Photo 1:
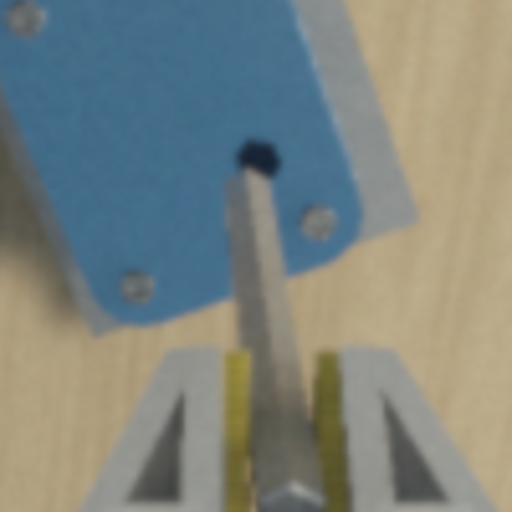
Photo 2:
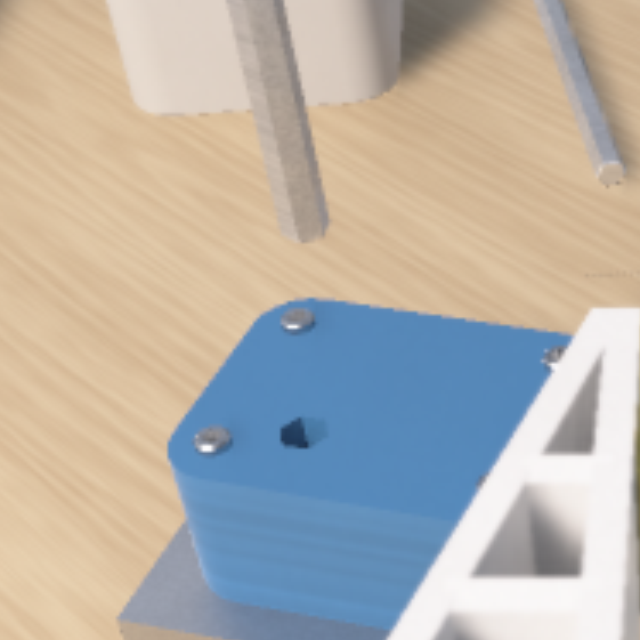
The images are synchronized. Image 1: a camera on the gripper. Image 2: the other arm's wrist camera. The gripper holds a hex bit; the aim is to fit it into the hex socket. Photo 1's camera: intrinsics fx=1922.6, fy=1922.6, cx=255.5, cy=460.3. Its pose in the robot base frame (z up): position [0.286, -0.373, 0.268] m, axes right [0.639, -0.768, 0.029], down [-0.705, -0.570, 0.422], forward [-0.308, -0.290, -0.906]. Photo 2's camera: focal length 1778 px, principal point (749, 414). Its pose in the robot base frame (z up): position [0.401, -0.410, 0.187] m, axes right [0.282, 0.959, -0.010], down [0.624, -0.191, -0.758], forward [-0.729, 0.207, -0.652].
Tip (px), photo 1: (246, 192)
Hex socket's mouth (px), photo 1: (257, 162)
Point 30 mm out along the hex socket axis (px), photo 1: (266, 247)
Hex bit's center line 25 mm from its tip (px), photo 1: (257, 275)
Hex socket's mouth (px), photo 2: (303, 432)
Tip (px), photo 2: (306, 230)
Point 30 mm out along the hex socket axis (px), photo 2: (252, 209)
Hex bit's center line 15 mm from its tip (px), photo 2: (277, 102)
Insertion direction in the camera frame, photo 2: [0.01, 0.76, 0.65]
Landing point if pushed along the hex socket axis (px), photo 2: (350, 439)
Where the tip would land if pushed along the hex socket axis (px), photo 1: (239, 117)
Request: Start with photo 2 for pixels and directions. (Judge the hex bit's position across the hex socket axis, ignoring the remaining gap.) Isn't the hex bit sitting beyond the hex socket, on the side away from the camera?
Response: No
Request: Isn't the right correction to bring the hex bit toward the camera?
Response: No
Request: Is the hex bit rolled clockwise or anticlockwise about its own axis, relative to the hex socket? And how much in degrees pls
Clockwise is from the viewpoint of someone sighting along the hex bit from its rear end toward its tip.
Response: Can't tell exactly from this view: probably between 32.0 degrees clockwise and 4.0 degrees clockwise. A closer look or another angle would help.
